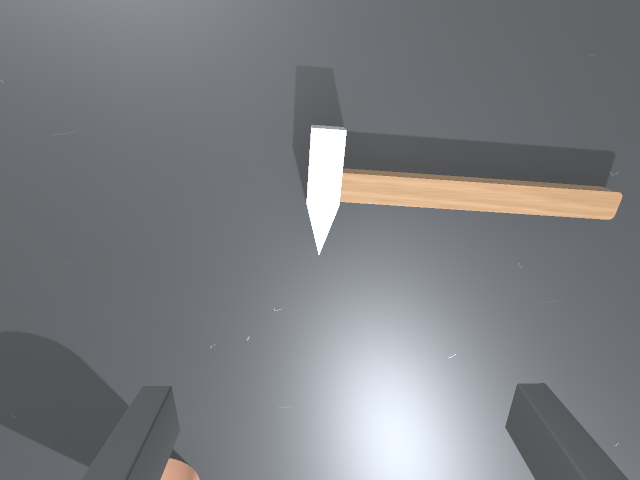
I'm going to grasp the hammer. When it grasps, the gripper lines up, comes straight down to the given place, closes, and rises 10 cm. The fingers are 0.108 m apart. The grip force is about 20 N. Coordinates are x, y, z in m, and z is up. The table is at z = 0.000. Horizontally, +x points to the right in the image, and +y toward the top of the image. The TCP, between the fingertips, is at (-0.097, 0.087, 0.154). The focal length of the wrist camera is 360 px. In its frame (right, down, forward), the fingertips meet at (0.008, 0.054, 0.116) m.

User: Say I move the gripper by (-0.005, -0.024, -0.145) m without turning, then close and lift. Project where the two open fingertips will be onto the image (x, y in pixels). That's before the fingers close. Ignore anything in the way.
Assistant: (245, 269) and (394, 269)

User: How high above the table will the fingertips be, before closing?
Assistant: 0.008 m

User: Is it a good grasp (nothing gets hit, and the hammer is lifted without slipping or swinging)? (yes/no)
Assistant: no

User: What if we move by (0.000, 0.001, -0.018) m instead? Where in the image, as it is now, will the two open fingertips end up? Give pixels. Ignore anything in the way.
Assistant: (192, 368) and (487, 366)

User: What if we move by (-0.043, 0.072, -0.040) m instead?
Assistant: (59, 161) and (371, 162)

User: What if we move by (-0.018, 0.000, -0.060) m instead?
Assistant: (183, 306) and (410, 305)

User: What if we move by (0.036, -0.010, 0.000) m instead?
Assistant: (290, 430) and (611, 427)
